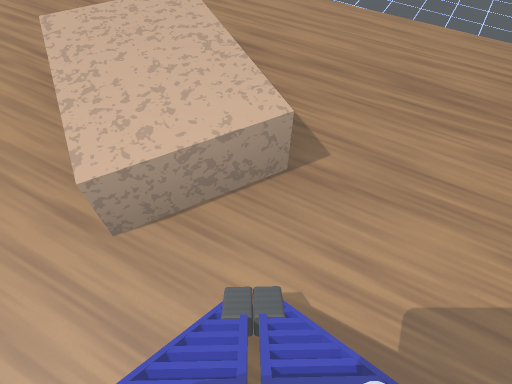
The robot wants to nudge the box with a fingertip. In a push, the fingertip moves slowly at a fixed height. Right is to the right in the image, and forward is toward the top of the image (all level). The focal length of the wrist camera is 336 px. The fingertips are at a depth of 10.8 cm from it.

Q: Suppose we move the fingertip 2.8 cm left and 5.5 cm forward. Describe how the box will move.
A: It slides along with almost no turn.

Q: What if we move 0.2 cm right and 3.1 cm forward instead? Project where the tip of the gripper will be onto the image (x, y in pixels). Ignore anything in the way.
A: (259, 213)

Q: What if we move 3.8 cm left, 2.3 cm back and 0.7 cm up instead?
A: (108, 373)
